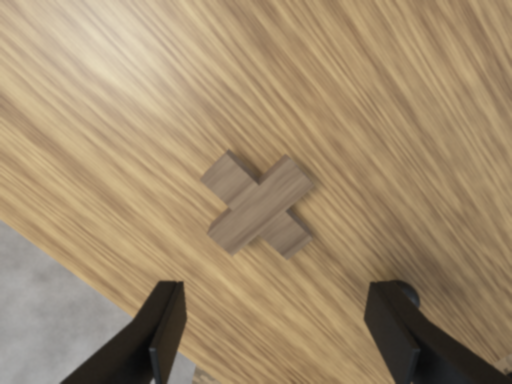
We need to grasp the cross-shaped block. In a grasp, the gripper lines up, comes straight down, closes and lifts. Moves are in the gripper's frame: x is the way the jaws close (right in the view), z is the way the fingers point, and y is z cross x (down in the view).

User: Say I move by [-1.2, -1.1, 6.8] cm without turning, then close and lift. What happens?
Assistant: The fingers miss it, and close on air.

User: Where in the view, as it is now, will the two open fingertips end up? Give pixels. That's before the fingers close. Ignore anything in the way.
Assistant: [191, 216] and [310, 216]
